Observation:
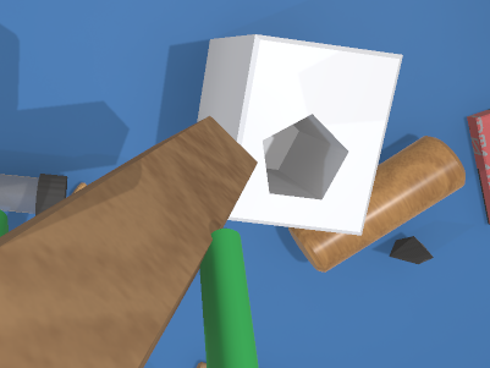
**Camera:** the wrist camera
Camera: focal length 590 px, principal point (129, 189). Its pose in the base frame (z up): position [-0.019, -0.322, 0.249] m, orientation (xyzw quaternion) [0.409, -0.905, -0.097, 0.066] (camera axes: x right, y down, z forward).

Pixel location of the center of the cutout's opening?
(303, 160)
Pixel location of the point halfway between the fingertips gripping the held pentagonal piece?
(107, 240)
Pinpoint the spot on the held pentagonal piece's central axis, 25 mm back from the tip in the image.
(180, 193)
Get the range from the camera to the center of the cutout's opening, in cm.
18.5 cm
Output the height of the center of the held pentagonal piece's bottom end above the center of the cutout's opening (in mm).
29.5
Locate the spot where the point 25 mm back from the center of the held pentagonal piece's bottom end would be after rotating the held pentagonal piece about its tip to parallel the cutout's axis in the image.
(223, 192)
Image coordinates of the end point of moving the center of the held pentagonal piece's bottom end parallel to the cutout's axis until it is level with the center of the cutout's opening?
(187, 149)
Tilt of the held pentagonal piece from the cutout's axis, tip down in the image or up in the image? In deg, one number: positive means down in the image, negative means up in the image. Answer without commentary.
-1
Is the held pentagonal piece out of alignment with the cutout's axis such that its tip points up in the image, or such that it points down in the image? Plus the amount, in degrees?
1° up
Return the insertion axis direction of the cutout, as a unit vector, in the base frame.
[0.00, 0.00, -1.00]
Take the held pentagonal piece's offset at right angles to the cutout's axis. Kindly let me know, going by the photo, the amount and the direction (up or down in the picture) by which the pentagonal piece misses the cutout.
Up, 3.4 mm
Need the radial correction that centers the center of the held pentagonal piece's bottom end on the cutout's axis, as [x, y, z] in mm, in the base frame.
[-25.6, -24.2, 0.0]
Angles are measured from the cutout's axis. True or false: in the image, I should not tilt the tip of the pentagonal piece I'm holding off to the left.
False
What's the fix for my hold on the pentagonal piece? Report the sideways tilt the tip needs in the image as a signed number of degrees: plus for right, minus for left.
-20°
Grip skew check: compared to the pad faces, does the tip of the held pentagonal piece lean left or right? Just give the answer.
right
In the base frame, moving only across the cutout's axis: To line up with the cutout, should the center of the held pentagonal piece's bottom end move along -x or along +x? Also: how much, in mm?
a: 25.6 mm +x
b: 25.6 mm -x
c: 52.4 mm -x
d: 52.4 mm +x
b
